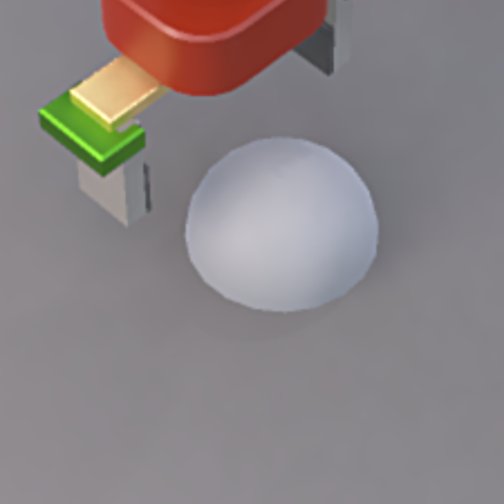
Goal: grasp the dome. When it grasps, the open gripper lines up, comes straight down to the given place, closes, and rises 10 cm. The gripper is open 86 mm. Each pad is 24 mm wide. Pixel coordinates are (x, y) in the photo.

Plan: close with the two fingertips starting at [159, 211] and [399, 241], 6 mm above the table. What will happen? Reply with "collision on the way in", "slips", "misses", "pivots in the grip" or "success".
success
